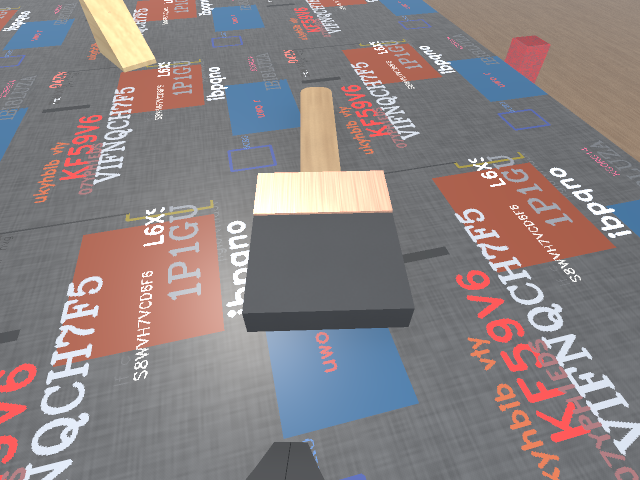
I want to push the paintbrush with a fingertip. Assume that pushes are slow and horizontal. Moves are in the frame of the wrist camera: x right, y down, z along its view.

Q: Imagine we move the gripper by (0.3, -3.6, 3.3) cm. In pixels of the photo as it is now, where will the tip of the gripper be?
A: (306, 296)

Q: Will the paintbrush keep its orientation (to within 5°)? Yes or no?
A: Yes
